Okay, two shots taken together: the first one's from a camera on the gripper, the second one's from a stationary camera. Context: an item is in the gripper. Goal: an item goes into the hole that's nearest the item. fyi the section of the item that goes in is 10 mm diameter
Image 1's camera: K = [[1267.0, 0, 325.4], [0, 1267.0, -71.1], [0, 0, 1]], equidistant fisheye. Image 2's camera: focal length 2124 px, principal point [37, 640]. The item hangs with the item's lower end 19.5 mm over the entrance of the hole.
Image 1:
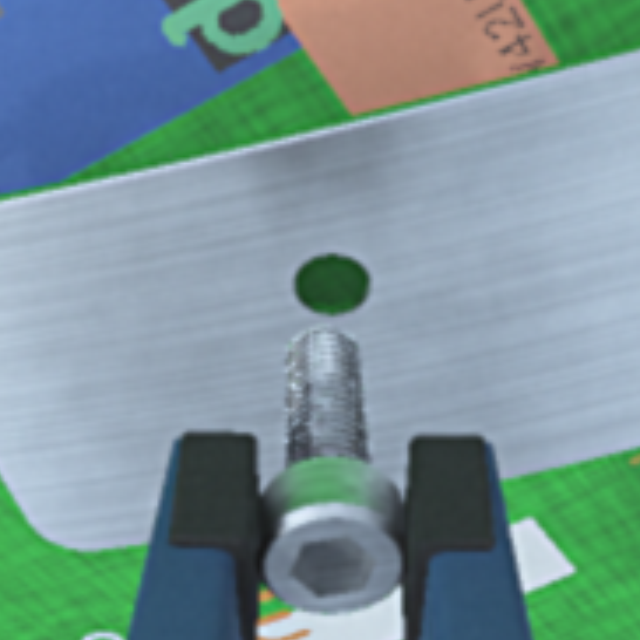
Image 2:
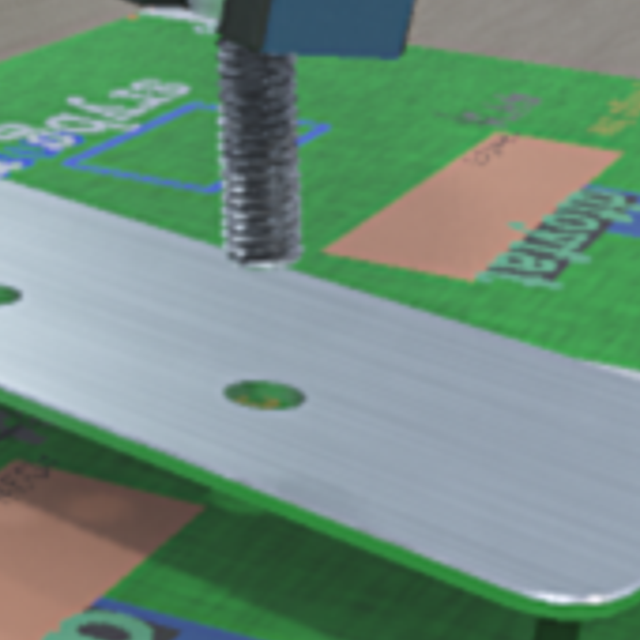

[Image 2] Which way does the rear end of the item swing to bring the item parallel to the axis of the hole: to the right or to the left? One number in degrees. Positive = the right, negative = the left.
8
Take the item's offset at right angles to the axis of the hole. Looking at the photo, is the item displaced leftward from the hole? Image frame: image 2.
Yes
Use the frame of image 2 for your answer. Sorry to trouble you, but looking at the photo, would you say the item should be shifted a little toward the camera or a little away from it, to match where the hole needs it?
away
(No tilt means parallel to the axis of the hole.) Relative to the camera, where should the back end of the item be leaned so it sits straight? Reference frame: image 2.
Away from the camera
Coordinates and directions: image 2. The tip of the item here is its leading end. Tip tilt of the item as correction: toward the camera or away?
As correction, the tip should be tilted 4° toward the camera.
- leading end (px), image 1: [323, 356]
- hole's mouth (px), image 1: [332, 285]
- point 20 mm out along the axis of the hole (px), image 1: [333, 378]
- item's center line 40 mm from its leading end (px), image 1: [333, 563]
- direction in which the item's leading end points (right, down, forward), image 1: [-0.03, -0.23, 0.97]
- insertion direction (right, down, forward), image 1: [0.00, -0.37, 0.93]
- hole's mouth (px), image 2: [264, 395]
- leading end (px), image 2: [263, 257]
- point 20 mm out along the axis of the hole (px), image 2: [280, 247]
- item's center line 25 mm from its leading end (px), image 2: [256, 60]
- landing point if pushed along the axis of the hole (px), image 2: [248, 402]
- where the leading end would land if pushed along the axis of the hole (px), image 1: [323, 265]
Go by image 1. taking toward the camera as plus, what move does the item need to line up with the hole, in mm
-3.5 mm
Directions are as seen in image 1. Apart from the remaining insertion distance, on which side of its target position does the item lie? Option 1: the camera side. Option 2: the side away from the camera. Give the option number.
1
